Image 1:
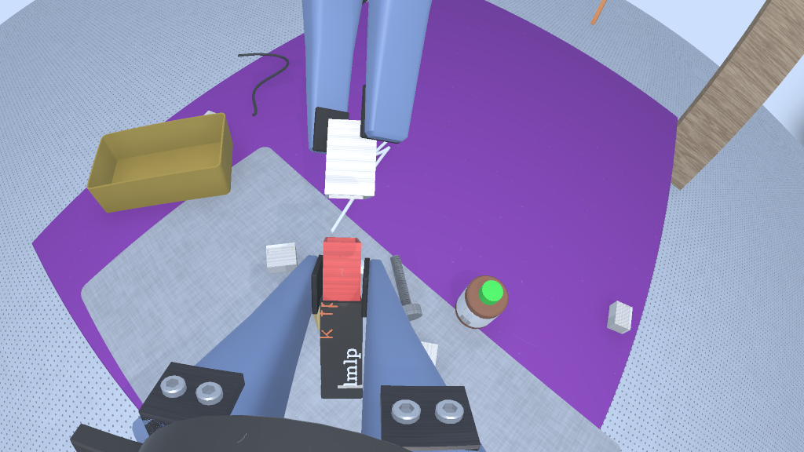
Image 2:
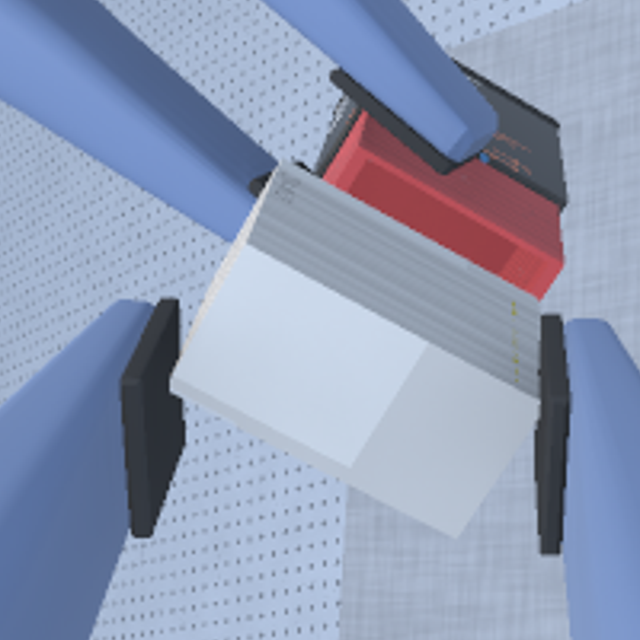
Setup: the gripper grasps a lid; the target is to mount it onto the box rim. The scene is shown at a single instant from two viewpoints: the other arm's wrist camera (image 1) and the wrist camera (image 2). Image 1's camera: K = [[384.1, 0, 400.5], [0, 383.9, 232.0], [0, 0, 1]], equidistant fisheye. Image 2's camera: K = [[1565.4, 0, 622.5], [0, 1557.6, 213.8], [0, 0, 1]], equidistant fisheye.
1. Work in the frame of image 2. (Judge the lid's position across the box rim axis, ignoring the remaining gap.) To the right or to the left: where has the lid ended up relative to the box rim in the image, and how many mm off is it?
To the left, 6 mm
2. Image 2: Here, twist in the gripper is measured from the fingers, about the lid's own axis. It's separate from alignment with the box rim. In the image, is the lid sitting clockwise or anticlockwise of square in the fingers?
clockwise
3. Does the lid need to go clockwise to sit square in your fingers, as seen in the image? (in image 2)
No
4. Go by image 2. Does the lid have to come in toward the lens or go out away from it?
out
